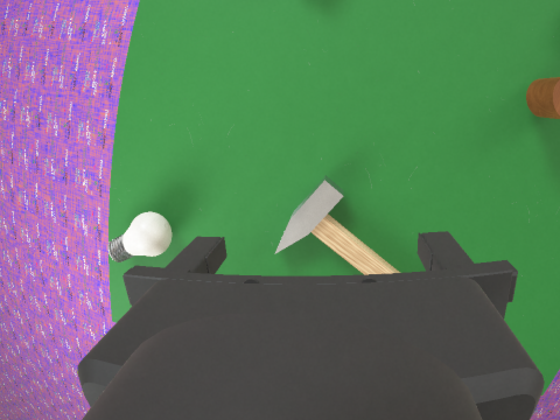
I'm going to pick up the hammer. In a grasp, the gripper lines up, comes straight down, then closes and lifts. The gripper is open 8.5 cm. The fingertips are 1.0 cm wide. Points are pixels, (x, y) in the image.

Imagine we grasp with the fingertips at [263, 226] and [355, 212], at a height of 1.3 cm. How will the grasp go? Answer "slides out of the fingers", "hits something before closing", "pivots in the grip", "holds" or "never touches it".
holds
